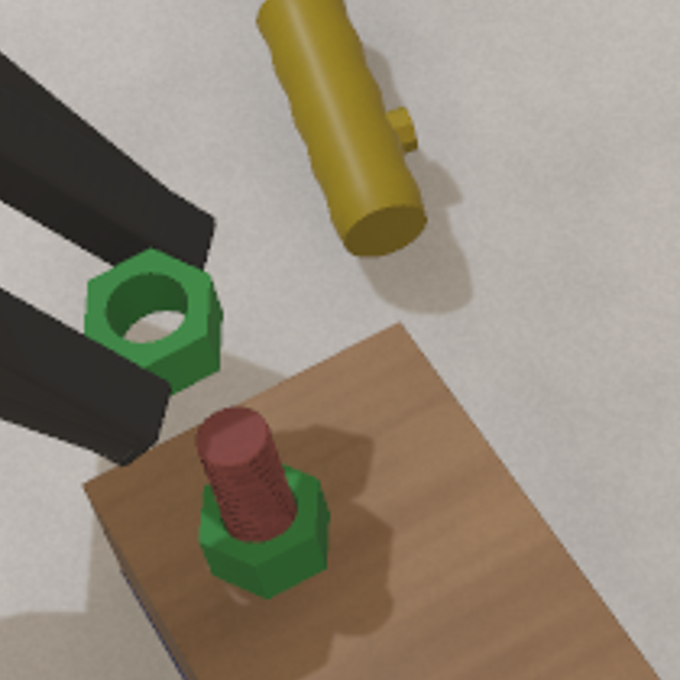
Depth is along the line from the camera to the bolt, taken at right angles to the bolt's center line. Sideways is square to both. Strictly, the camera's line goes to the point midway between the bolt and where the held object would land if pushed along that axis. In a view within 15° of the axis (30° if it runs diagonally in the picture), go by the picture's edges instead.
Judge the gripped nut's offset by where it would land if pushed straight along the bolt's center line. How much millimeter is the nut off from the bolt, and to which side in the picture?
3.5 mm to the left
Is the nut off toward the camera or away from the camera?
away from the camera
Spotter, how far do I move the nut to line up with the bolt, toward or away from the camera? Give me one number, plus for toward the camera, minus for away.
+12.8 mm
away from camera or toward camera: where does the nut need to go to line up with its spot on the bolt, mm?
toward camera, 12.8 mm
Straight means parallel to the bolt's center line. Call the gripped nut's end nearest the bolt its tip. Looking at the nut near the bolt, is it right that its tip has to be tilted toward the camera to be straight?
Yes
